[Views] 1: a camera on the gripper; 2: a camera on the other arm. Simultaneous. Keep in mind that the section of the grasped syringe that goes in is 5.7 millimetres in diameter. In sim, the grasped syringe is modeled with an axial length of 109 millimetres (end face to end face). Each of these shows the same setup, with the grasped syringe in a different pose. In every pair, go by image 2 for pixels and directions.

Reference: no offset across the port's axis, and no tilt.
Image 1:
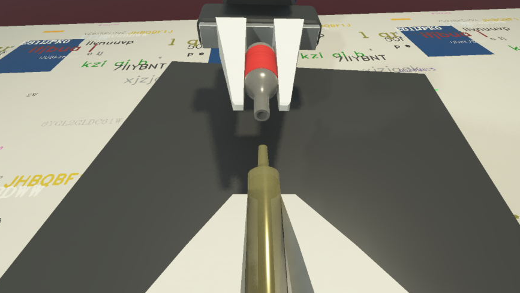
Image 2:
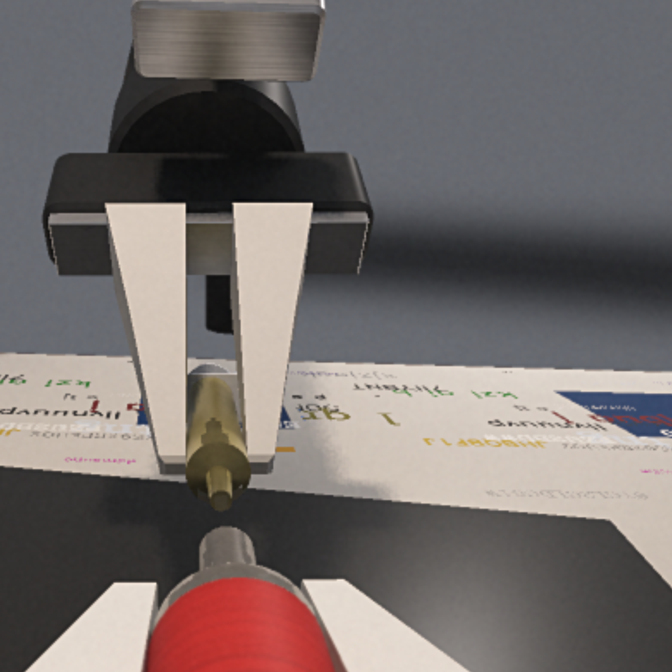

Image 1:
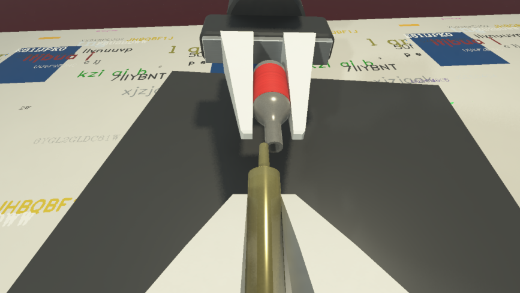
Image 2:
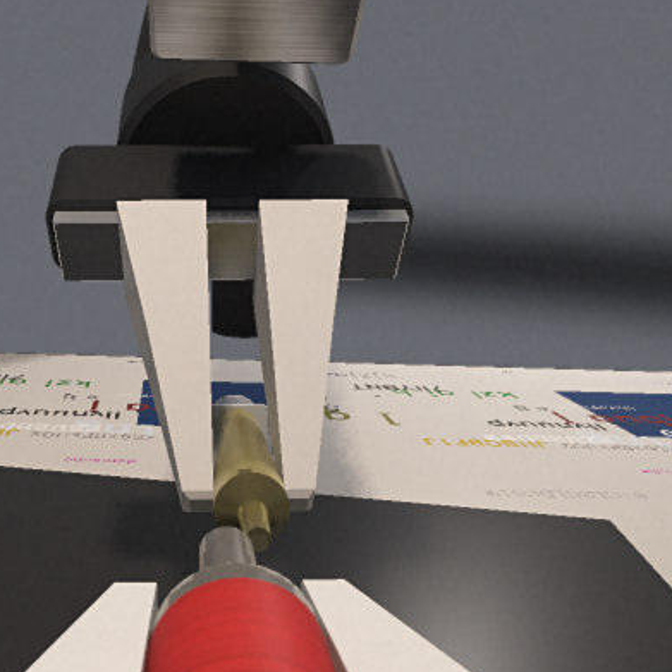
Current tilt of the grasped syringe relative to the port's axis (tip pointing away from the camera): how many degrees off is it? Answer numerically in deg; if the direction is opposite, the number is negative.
-4.3
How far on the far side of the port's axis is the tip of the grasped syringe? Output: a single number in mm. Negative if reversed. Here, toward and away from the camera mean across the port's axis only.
-1.2
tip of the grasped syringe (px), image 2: (258, 539)

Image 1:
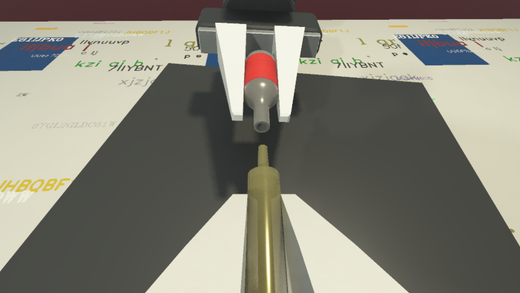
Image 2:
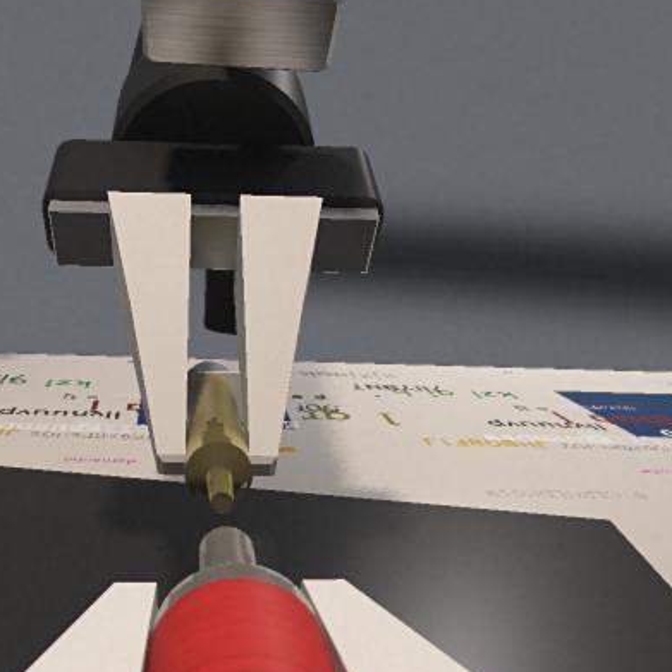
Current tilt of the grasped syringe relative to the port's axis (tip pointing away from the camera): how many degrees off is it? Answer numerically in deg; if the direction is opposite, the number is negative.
0.0
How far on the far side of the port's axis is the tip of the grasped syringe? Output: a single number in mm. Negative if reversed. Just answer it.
-2.3
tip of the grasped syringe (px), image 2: (221, 503)

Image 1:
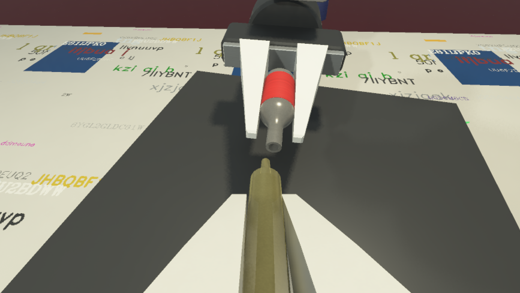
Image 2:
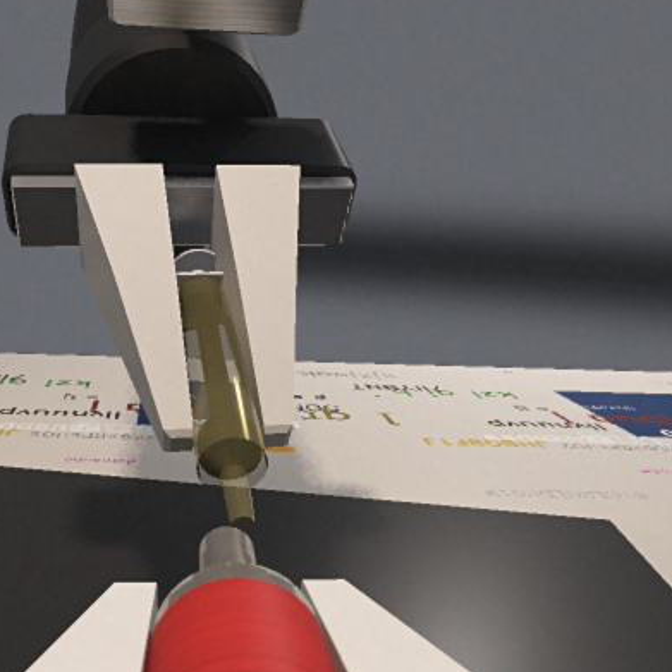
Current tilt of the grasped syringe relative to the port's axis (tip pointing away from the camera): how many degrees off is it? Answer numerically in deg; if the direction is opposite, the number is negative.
21.7
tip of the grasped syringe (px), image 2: (243, 525)

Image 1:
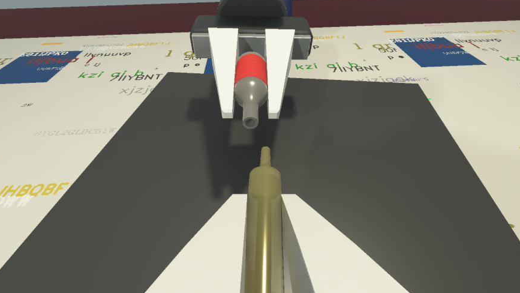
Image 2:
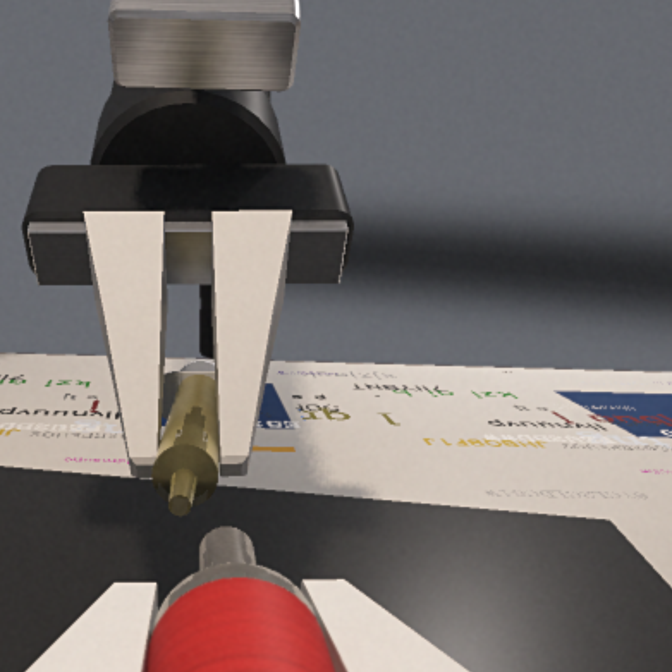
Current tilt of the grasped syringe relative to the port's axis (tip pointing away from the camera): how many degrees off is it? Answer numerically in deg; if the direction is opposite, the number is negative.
0.7
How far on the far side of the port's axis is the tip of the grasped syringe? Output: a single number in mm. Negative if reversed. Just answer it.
-0.5
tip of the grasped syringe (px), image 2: (179, 505)
